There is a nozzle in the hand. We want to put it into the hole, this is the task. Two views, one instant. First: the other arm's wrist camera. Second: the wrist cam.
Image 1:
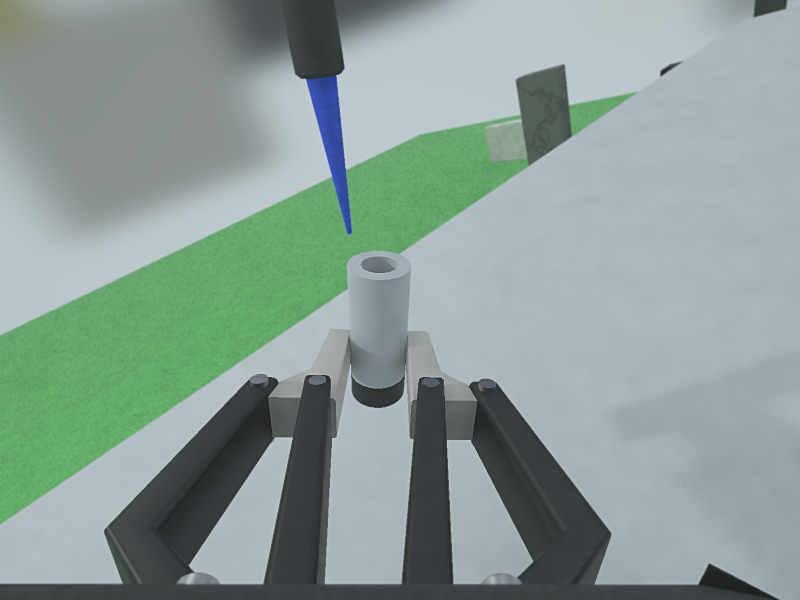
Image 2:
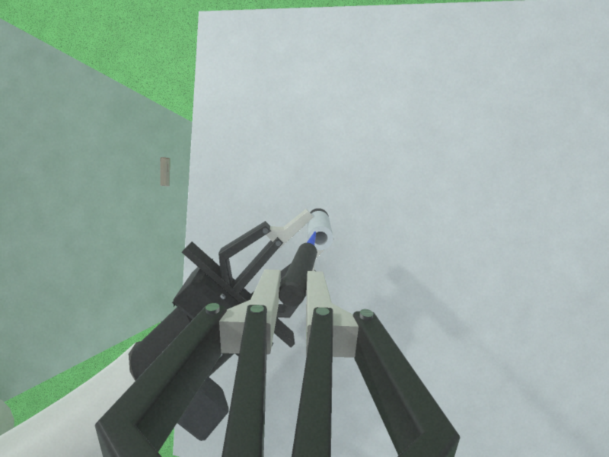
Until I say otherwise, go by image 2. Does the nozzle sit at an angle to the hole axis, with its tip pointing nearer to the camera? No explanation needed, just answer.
No
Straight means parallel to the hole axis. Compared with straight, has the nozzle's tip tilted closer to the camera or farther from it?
Farther from the camera.
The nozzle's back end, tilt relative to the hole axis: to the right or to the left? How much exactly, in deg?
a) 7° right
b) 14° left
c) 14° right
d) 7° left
d
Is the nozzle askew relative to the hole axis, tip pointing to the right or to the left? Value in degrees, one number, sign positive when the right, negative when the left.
7
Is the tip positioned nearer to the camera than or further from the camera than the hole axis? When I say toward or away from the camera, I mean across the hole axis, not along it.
Nearer
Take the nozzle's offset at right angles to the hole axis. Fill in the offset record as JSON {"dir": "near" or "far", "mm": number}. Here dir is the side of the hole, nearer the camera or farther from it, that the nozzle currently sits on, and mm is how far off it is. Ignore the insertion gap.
{"dir": "near", "mm": 9}
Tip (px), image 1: (349, 233)
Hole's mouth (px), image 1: (379, 264)
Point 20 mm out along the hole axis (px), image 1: (379, 200)
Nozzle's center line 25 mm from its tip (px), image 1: (333, 146)
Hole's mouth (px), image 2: (320, 238)
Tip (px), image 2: (315, 232)
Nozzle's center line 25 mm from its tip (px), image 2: (310, 242)
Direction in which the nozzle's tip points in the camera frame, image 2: [0.13, -0.29, 0.95]
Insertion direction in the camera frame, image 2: [0.00, -0.34, 0.94]
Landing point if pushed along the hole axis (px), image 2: (314, 228)
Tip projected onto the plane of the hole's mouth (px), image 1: (350, 260)
